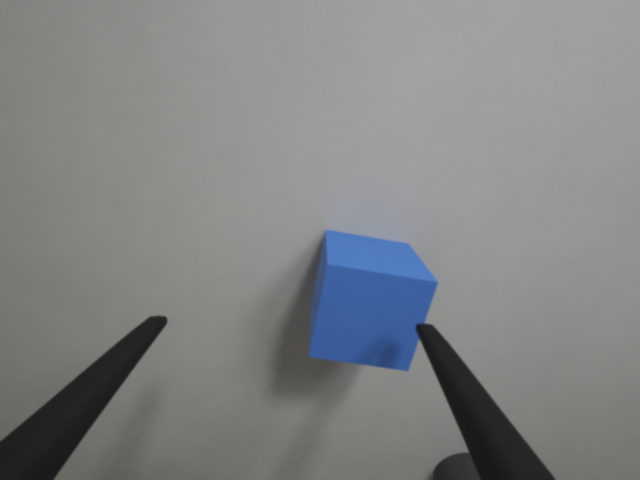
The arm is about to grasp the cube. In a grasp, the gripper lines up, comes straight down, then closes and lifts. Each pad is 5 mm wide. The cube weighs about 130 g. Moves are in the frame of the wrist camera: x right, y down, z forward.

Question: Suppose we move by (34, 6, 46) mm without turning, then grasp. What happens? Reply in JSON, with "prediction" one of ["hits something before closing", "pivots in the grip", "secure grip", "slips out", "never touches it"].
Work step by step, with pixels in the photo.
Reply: Open fingertips: (264, 310) and (449, 316)
Their height above the table: 24 mm
Way in: clear.
The fingers overlap it by 28 mm from their tips.
Width at the pads: 52 mm
Once gripped, the pads press on it about 10° from head-on.
Weight: about 130 g
Center of mass: (363, 294), 14 mm horizontally from the middle of where it's gripped
The pads can hold that.
Answer: {"prediction": "secure grip"}

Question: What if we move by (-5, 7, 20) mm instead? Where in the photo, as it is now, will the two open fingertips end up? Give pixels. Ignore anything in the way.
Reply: (177, 322) and (393, 329)

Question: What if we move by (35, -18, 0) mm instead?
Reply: (248, 279) and (495, 286)

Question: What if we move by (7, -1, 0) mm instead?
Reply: (182, 318) and (430, 325)

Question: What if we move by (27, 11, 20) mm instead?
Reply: (240, 331) and (457, 337)
